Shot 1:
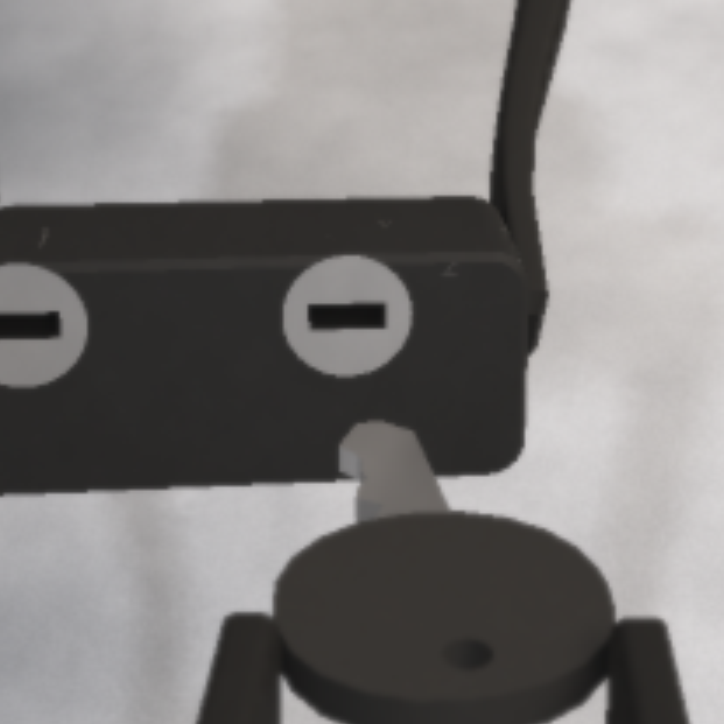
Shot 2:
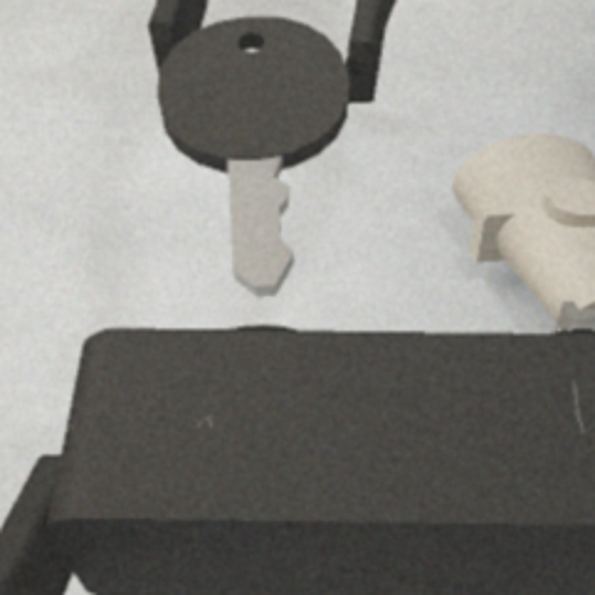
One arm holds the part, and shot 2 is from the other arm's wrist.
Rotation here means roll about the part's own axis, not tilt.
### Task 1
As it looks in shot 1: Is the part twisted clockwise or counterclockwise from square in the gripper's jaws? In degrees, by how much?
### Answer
0 degrees
